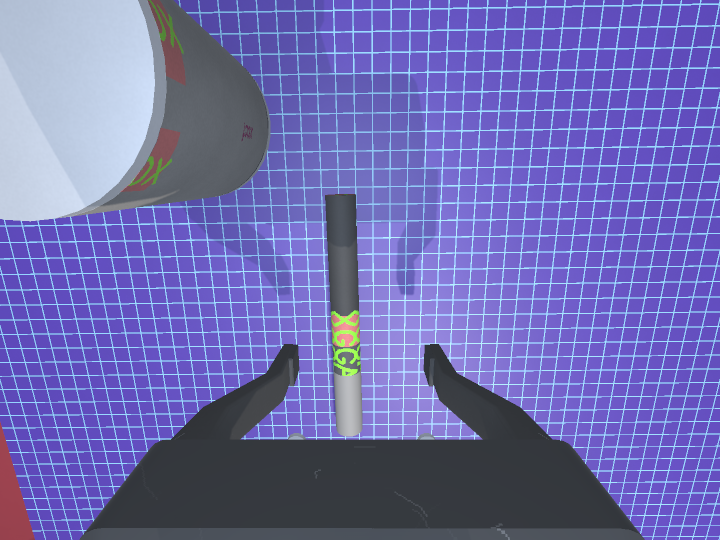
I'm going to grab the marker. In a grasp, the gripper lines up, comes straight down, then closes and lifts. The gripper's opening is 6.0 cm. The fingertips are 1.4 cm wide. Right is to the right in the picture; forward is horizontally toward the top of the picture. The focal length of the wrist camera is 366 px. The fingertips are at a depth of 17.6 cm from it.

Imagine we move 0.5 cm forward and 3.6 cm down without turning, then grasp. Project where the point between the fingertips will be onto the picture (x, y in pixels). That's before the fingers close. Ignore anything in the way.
[362, 318]

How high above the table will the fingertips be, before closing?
0.5 cm

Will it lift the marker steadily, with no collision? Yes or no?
Yes

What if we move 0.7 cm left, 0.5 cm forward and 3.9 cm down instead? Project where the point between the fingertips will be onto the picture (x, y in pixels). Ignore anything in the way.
[348, 316]

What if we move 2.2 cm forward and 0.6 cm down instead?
[361, 308]
